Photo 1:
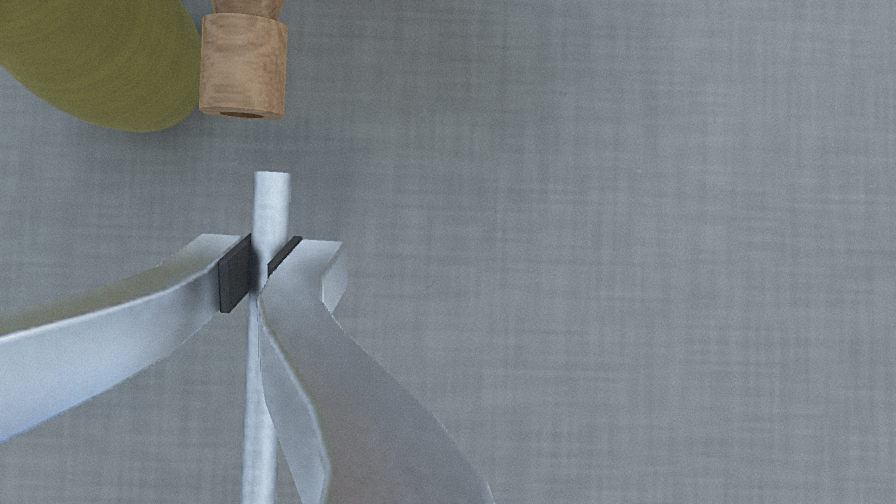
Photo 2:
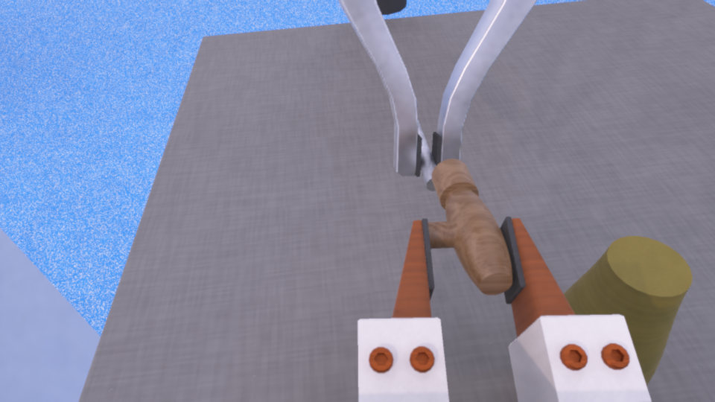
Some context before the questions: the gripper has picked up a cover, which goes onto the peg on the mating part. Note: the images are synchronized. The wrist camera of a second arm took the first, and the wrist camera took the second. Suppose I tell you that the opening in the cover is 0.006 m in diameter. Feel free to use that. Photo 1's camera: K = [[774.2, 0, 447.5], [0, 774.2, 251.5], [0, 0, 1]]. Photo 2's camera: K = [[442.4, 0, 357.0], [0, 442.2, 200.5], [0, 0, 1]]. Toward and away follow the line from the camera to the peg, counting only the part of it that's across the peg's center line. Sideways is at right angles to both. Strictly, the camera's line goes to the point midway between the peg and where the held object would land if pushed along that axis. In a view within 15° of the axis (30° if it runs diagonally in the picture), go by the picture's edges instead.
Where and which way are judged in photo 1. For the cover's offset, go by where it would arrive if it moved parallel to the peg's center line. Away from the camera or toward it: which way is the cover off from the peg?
toward
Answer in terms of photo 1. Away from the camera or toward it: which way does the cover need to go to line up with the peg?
away
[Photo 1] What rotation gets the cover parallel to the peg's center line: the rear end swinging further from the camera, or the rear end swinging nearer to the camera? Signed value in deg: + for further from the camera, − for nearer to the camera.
0
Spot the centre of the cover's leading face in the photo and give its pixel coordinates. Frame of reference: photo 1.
(241, 115)
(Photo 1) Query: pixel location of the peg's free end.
(273, 172)
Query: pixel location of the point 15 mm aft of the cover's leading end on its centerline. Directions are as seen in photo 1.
(246, 4)
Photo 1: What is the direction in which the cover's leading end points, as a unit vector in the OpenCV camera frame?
[-0.06, 1.00, 0.05]
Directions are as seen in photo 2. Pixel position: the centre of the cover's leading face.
(449, 173)
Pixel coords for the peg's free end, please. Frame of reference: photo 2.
(434, 184)
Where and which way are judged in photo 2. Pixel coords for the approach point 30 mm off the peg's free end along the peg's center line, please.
(456, 246)
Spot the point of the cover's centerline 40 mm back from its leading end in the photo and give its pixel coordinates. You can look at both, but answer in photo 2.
(489, 268)
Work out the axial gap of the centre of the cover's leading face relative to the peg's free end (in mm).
7.3 mm
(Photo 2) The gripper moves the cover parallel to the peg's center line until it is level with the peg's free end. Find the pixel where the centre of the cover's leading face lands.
(443, 160)
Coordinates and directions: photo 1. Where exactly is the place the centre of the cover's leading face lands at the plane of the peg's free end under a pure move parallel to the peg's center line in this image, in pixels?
(239, 168)
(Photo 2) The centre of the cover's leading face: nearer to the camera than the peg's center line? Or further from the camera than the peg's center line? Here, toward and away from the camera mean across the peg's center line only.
nearer
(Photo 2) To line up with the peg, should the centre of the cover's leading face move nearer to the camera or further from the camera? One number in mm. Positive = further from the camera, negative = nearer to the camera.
7.7
